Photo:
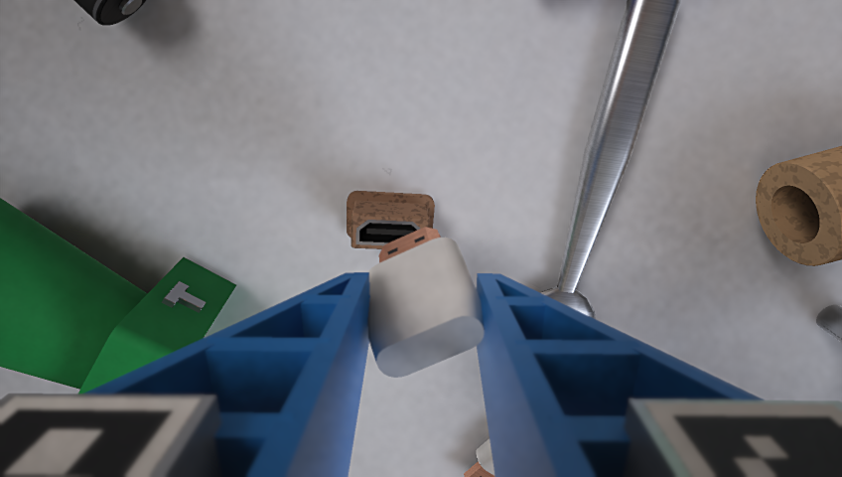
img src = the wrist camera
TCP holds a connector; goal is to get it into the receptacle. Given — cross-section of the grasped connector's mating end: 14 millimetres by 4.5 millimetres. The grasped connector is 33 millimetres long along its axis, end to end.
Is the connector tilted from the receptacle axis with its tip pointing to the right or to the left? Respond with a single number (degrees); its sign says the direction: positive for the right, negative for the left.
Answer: -4
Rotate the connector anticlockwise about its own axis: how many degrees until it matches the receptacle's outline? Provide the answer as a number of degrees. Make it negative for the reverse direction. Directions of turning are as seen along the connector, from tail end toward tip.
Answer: -28
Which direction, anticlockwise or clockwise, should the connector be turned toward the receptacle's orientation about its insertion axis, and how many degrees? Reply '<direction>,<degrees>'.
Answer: clockwise,28
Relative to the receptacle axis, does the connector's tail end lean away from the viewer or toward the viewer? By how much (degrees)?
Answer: 6 degrees away
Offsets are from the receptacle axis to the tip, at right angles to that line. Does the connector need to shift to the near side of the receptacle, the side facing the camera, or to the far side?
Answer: far
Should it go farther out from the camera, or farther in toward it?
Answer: Farther out from the camera, 1 mm.
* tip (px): (408, 243)
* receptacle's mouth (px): (390, 233)
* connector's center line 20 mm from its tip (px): (419, 298)
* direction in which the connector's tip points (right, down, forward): [-0.13, -0.48, 0.87]
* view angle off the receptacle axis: 23 degrees
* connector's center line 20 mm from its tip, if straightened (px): (412, 289)
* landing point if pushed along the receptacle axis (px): (407, 227)
